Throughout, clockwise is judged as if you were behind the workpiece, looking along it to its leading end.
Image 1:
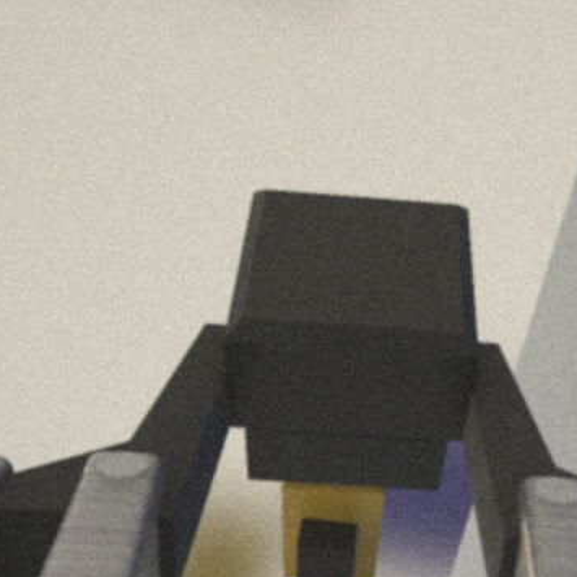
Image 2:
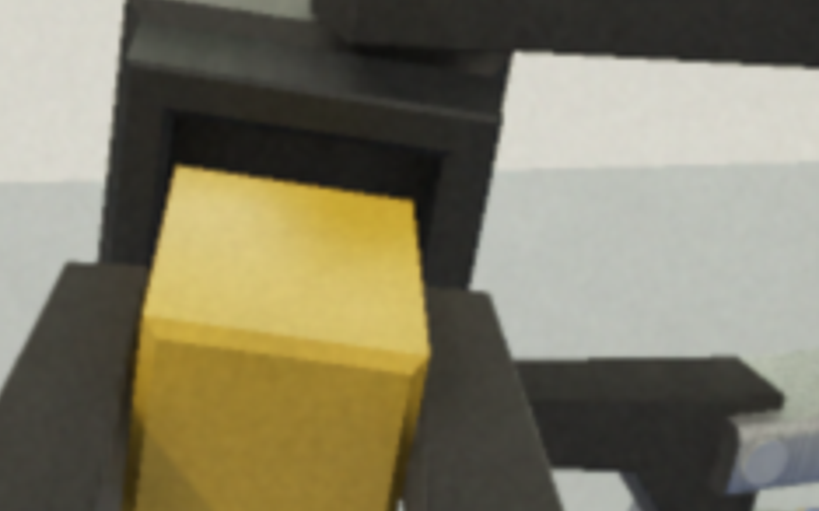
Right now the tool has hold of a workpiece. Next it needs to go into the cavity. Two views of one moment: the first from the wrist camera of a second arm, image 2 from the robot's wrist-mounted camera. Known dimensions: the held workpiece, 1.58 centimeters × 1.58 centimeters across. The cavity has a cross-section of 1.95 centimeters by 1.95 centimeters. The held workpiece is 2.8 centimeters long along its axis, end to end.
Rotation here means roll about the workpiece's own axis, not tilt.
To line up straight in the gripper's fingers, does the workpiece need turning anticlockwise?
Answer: Yes
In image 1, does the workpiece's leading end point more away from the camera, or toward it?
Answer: Toward
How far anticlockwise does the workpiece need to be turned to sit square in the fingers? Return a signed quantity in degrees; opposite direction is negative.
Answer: 4.4
